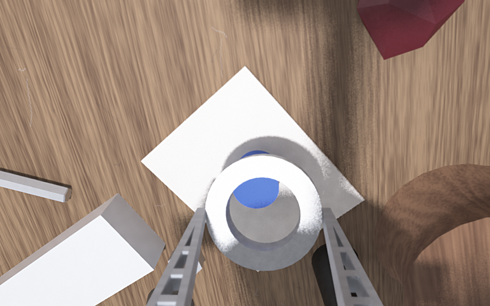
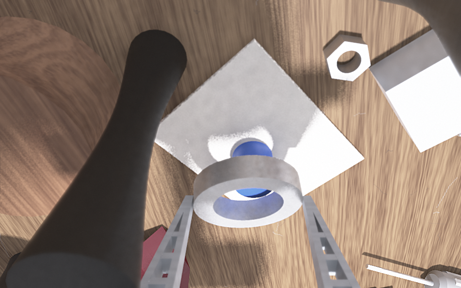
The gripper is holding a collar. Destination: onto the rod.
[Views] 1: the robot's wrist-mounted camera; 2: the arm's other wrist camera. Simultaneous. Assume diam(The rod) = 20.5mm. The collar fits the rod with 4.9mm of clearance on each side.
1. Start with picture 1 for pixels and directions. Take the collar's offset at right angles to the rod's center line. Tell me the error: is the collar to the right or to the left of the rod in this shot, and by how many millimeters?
To the right, 4.7 millimeters

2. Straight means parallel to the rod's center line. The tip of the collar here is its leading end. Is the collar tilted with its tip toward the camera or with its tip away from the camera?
It's tilted 17° with its tip away from the camera.

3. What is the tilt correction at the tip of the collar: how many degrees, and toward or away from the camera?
17° toward the camera

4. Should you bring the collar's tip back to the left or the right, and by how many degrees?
The left, 4°

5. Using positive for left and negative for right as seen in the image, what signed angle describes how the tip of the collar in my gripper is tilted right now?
-4°

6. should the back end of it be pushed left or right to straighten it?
right

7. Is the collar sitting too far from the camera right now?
Yes

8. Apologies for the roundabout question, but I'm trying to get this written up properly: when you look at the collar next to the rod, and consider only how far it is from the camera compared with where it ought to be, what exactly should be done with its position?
Move it closer to the camera

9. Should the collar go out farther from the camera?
No
